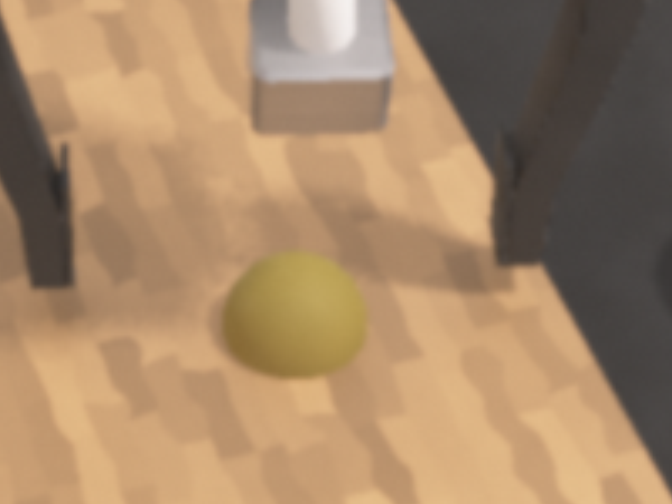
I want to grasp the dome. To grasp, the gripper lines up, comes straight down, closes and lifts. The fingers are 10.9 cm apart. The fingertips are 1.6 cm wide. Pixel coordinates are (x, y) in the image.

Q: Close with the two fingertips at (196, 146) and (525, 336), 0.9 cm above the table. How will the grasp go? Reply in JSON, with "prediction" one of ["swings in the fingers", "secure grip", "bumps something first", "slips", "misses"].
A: {"prediction": "misses"}
